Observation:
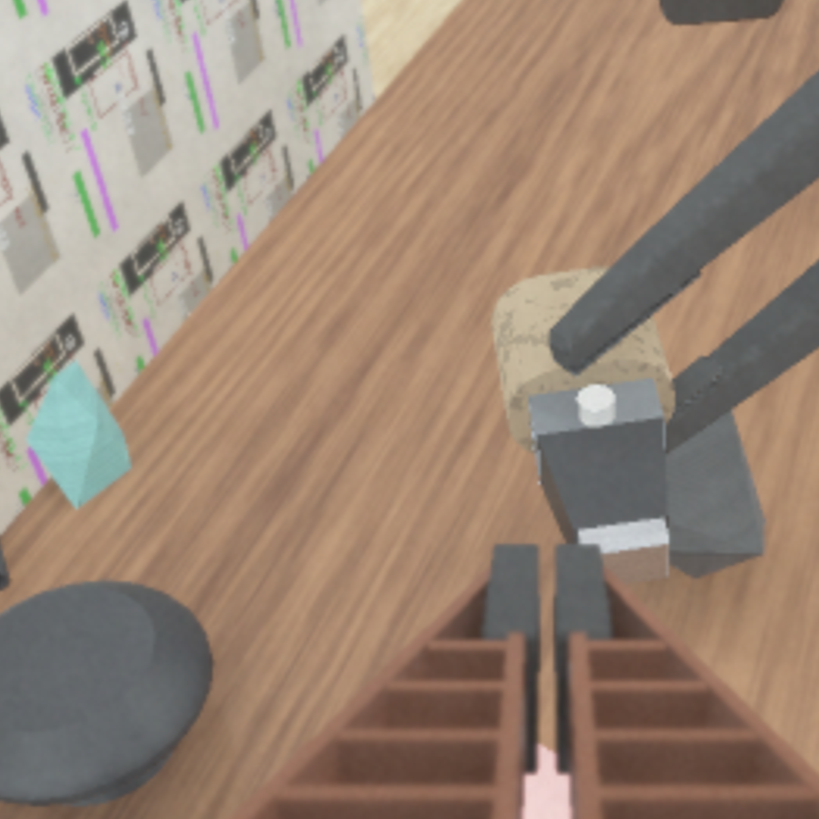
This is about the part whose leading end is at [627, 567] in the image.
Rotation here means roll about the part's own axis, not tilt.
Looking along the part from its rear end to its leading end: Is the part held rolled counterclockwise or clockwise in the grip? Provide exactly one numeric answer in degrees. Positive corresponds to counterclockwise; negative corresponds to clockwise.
12
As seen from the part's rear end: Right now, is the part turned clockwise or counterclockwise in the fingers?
Counterclockwise
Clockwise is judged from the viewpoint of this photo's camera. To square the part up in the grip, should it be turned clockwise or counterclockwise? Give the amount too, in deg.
Counterclockwise, 12°
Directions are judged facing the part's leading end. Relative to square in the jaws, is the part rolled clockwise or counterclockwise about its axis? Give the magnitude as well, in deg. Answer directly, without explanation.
Clockwise, 12°
